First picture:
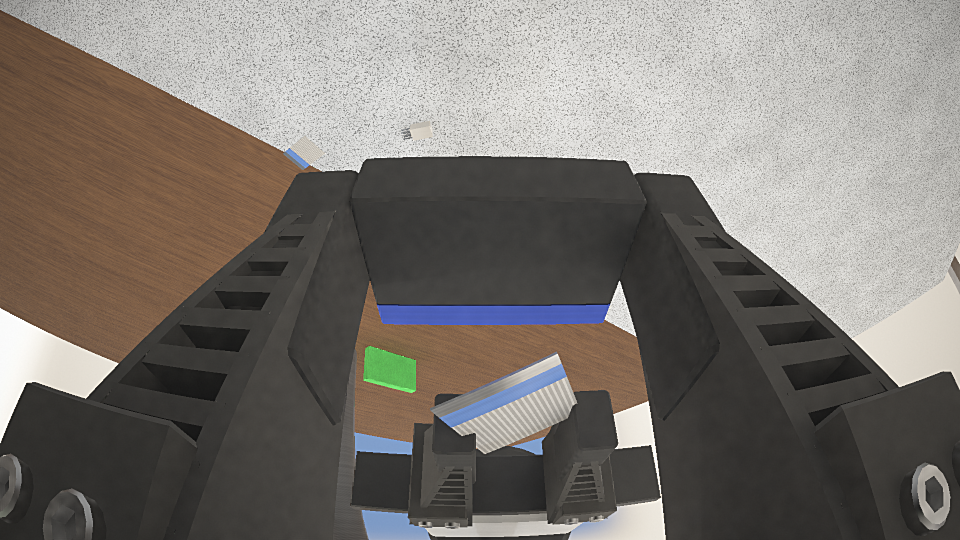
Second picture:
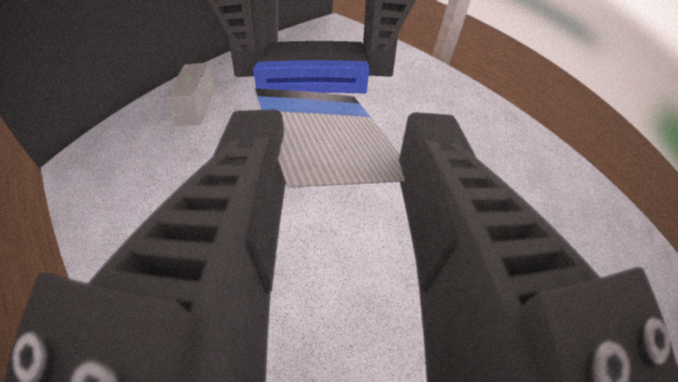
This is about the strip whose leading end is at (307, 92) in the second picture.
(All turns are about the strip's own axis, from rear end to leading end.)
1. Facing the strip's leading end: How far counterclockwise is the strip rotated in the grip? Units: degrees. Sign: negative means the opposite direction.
17

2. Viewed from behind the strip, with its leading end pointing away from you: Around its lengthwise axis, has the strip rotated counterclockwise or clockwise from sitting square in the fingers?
Clockwise

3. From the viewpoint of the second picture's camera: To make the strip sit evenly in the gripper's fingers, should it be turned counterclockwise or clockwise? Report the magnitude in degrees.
17 degrees counterclockwise

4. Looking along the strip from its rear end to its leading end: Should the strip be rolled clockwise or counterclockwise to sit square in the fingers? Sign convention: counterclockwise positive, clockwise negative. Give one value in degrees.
17

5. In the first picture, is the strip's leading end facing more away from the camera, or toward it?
Toward
